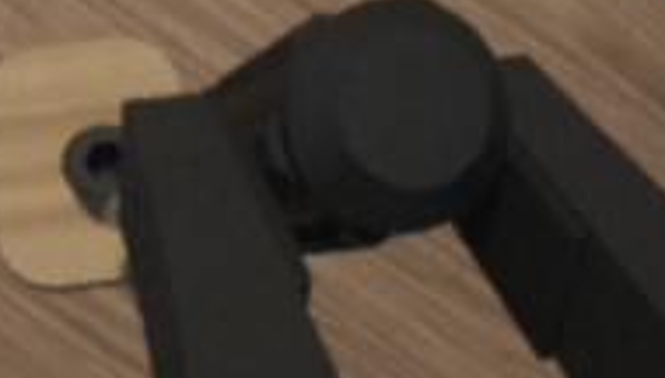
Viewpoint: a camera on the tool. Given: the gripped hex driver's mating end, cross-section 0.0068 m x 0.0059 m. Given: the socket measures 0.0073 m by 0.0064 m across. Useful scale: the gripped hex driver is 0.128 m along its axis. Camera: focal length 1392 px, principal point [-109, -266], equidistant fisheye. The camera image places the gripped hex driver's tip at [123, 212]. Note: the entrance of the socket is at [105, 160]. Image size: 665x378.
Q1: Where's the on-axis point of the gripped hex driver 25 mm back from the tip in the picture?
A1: [152, 203]
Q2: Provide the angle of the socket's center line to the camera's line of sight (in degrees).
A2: 9.2
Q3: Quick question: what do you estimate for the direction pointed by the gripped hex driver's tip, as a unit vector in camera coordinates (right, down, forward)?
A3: [0.00, 0.38, 0.92]
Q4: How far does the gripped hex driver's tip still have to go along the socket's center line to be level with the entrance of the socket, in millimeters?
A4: Unclear when looking along the axis: roughly 0 to 21 mm. A look from the side would settle it.
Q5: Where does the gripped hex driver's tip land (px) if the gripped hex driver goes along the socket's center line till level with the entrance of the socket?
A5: [113, 212]
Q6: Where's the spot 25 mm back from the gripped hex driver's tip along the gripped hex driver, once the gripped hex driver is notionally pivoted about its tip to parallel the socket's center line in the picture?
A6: [153, 212]
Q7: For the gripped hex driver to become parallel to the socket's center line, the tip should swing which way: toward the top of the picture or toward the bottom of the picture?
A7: up
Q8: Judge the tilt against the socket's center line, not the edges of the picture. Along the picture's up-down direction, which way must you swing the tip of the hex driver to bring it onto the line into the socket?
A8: Upward
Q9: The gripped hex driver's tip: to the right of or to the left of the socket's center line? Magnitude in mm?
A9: 1.2 mm right
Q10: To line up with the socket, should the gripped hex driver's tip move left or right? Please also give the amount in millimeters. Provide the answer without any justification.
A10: 1.2 mm left
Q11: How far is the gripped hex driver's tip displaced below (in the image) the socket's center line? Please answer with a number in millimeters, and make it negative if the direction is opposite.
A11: 8.6
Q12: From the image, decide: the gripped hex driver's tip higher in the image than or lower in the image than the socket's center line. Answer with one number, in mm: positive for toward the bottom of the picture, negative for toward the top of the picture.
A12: 8.6
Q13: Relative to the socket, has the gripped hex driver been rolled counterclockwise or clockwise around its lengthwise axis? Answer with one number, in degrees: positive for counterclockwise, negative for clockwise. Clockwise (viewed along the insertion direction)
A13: -2.4
